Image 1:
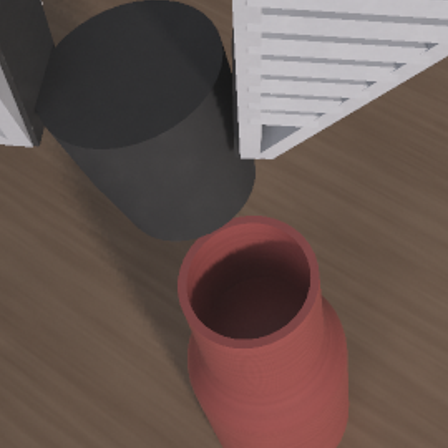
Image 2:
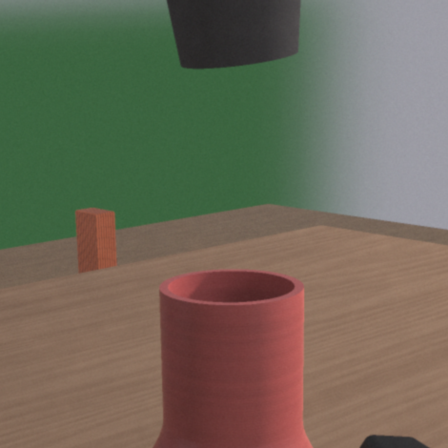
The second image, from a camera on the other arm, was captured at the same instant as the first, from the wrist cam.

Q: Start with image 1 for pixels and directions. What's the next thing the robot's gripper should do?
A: Tilt the gripped stopper's top 7 degrees right and 5 degrees to the near side, pivoting on its lower end. Shift the gripped stopper 4.9 mm right and 1.4 mm to the far side. Then guide it straight in.
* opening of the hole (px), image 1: (248, 278)
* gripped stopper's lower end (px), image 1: (189, 181)
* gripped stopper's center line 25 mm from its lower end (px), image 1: (131, 74)
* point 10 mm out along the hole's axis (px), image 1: (242, 256)
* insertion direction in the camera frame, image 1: [0.03, 0.59, 0.81]
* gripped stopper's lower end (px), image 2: (238, 58)
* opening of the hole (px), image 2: (230, 285)
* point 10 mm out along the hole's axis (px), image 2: (230, 234)
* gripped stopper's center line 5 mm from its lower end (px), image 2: (236, 28)
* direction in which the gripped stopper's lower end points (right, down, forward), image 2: [0.14, 0.93, 0.34]
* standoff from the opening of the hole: 42.0 mm
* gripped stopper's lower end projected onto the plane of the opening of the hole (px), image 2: (240, 292)
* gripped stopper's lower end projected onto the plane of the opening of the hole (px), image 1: (225, 293)
